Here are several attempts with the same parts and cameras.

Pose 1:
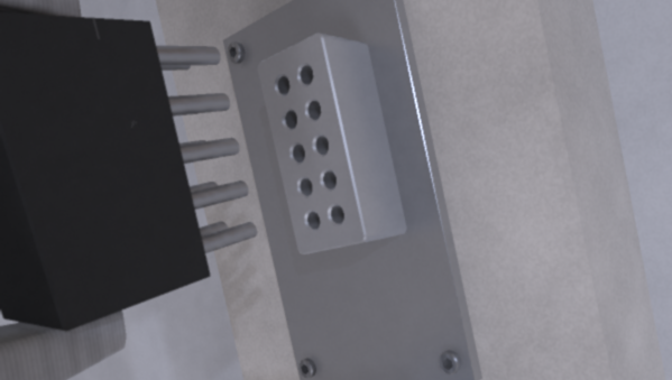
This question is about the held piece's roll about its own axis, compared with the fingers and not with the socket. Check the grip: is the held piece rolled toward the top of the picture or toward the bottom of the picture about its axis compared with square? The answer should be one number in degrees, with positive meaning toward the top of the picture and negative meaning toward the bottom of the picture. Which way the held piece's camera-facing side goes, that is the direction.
0
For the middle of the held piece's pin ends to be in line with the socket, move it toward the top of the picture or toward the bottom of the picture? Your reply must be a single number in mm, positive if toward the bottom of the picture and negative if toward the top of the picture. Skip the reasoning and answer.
0.6
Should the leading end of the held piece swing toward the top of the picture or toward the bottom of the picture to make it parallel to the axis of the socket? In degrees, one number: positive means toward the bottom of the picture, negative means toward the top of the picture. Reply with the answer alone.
7
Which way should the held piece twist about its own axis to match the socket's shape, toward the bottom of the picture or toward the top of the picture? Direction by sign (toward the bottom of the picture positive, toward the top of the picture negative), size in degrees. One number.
-11
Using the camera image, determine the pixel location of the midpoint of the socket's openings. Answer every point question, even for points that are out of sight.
(308, 149)
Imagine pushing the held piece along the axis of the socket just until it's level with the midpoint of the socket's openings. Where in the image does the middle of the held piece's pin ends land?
(319, 146)
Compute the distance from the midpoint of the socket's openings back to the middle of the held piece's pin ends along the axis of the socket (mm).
25.3 mm

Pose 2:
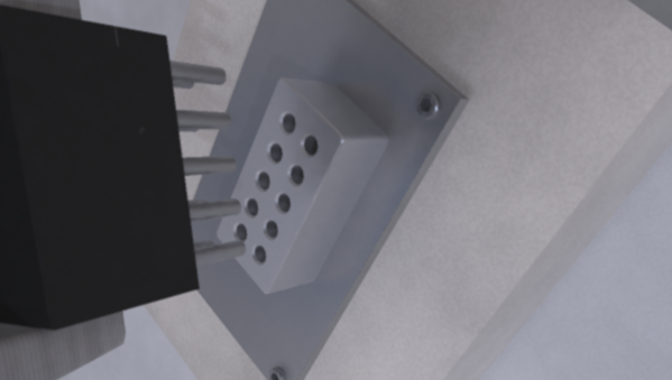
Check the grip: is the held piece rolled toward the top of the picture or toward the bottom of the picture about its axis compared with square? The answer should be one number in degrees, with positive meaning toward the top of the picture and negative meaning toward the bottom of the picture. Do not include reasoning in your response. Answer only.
0
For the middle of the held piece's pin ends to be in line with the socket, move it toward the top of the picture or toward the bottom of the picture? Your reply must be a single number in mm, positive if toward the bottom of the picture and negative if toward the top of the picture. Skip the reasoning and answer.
6.3
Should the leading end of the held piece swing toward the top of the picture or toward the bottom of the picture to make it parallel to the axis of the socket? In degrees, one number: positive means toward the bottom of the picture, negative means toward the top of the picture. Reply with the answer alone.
1
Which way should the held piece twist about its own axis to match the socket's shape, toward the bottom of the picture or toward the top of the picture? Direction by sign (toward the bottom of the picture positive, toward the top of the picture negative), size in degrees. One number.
39
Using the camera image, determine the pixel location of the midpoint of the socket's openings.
(272, 191)
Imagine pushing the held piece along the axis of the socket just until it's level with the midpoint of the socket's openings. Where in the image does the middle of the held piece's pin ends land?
(294, 162)
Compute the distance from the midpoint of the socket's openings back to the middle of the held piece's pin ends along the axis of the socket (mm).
19.3 mm

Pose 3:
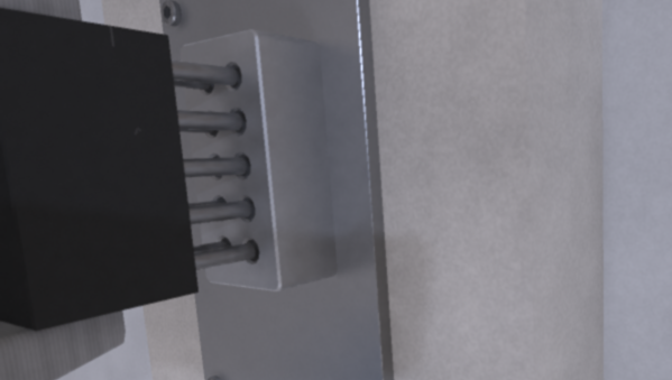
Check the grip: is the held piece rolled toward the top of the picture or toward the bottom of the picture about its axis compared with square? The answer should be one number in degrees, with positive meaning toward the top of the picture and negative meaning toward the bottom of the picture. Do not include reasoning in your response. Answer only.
0
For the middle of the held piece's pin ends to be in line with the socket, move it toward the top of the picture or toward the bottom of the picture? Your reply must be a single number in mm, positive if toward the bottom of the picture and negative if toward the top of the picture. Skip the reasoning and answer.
0.0
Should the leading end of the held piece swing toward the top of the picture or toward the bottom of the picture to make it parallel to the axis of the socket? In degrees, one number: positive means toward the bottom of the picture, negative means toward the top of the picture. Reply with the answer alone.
0
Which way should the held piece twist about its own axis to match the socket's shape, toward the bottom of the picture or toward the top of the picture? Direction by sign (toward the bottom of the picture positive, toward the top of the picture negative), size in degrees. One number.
0
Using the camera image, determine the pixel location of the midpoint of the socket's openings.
(228, 166)
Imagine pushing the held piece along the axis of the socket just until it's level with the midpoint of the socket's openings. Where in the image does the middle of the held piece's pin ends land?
(228, 166)
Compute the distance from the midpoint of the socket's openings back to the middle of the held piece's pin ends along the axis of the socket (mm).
0.1 mm

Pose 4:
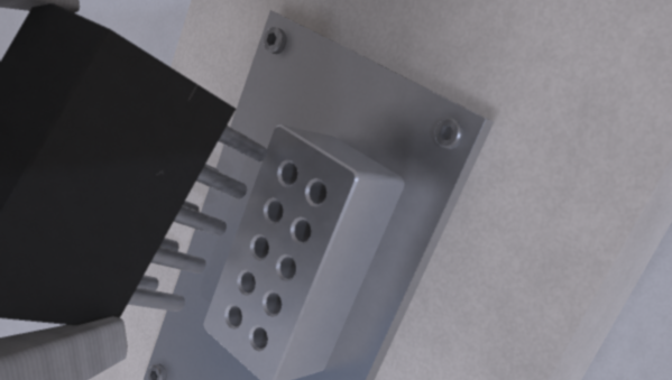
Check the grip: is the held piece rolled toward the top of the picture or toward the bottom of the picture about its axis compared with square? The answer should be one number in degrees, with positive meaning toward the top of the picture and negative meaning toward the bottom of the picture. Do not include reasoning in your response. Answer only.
-24
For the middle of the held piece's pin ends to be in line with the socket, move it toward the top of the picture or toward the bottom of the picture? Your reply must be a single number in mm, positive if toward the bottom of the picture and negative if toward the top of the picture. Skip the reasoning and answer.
7.4
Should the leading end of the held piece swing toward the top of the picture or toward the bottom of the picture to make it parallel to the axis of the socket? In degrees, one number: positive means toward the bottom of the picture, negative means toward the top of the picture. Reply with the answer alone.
-14
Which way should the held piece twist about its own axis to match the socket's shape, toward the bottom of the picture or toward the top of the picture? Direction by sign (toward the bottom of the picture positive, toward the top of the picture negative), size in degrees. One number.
5
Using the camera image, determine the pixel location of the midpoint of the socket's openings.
(272, 257)
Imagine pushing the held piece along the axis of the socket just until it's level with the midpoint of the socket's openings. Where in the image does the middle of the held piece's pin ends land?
(232, 220)
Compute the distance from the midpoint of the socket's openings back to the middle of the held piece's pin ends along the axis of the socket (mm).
6.1 mm

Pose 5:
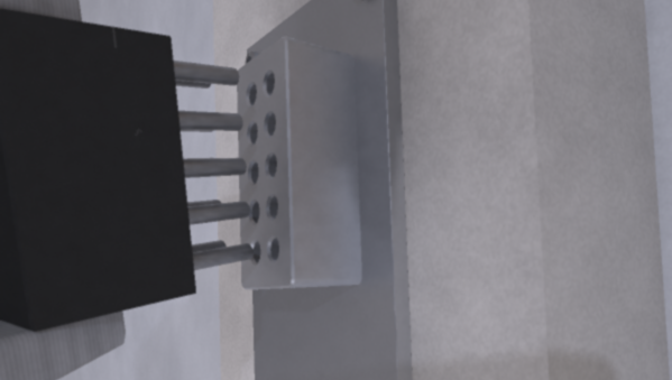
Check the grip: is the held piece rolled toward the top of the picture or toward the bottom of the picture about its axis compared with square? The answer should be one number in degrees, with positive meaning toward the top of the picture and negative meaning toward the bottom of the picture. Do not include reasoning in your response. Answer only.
-2
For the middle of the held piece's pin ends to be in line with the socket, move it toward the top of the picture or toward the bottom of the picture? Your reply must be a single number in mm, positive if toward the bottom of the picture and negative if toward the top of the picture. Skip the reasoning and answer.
-0.1
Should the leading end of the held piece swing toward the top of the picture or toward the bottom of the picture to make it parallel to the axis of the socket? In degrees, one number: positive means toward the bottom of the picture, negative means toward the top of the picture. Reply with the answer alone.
7
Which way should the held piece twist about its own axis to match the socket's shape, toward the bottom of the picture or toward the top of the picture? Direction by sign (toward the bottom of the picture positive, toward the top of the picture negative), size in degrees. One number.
-10
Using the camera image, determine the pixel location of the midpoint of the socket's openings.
(261, 169)
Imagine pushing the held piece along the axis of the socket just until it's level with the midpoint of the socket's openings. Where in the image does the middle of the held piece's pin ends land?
(260, 169)
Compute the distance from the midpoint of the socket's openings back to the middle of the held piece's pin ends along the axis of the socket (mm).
6.4 mm

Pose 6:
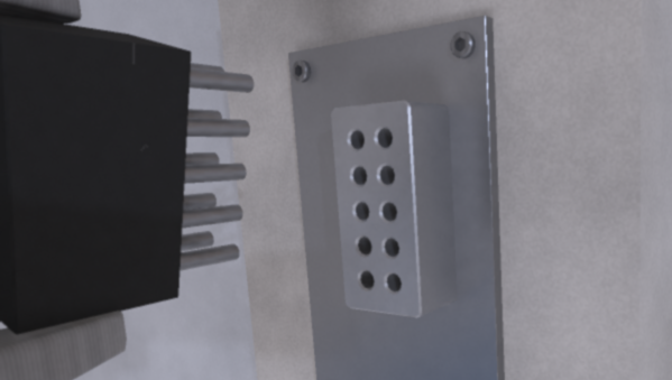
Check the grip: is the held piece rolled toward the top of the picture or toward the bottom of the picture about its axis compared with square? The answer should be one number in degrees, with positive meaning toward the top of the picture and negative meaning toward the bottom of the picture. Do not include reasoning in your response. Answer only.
-16
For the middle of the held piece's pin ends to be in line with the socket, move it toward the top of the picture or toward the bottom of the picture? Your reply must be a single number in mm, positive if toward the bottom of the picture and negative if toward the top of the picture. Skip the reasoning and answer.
12.0
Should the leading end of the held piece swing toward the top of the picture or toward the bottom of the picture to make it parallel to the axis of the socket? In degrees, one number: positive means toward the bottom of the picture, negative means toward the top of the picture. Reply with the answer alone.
0
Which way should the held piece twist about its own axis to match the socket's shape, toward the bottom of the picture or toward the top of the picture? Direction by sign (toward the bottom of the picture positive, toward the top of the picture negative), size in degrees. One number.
-16
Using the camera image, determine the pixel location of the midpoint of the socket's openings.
(374, 211)
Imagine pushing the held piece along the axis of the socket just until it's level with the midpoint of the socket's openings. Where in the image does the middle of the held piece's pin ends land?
(335, 161)
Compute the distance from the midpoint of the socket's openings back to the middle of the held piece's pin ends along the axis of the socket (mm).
28.1 mm
